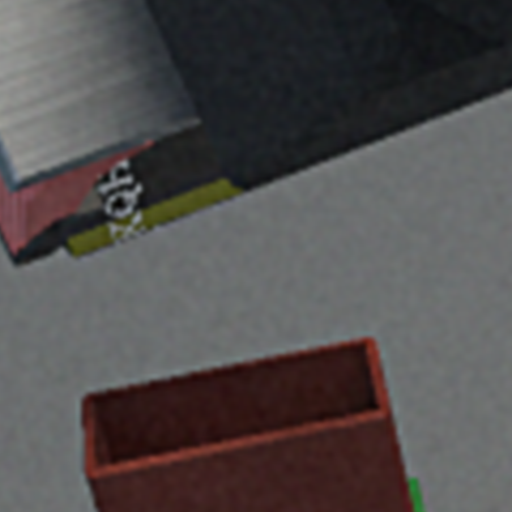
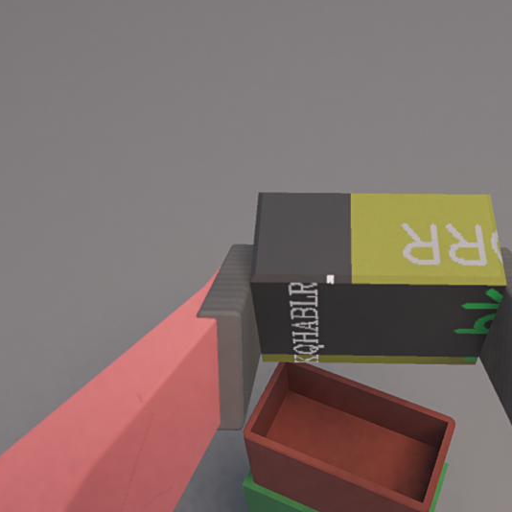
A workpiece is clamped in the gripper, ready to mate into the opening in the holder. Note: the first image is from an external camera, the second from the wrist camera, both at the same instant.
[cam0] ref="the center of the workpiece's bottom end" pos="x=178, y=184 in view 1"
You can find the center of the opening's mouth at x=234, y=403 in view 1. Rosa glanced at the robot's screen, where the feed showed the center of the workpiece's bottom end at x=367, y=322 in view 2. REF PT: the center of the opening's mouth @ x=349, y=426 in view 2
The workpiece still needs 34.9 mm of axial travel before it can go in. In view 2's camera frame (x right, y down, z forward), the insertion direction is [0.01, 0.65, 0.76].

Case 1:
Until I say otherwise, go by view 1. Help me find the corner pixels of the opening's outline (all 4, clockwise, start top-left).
x=91, y=396, x=365, y=341, x=379, y=409, x=95, y=468
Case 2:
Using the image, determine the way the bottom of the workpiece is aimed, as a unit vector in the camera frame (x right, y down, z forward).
[0.04, 0.77, 0.64]
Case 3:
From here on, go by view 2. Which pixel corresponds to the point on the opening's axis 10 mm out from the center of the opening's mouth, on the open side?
x=350, y=408
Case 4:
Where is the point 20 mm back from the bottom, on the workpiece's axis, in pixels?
x=372, y=268
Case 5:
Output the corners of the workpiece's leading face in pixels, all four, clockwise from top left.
x=273, y=285, x=459, y=288, x=468, y=362, x=268, y=359
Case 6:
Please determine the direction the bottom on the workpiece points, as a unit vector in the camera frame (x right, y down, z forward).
[0.01, 0.61, 0.79]
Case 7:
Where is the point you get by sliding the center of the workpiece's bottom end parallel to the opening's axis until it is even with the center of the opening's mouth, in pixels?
x=360, y=400
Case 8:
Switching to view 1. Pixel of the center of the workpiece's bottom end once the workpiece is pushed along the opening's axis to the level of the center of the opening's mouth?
x=230, y=378
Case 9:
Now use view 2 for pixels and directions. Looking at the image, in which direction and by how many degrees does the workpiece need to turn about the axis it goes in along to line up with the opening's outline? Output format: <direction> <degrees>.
clockwise 21.9
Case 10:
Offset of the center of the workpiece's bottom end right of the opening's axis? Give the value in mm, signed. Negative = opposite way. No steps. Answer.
2
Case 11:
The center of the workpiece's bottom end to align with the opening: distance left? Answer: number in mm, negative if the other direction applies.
2
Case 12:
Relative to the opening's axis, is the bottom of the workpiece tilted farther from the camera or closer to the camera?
Farther
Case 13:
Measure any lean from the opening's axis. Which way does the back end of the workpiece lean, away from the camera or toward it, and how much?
Toward the camera, 3.3 degrees.
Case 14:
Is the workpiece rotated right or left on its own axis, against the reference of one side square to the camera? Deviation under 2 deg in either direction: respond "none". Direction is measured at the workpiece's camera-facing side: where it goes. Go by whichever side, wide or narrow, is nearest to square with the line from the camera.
Right
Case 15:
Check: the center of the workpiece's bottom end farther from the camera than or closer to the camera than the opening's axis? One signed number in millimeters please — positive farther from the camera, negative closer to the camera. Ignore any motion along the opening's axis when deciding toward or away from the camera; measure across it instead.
7
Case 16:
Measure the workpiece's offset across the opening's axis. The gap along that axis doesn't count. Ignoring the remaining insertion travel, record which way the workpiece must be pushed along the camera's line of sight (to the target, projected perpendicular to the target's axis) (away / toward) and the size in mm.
Toward, 7 mm
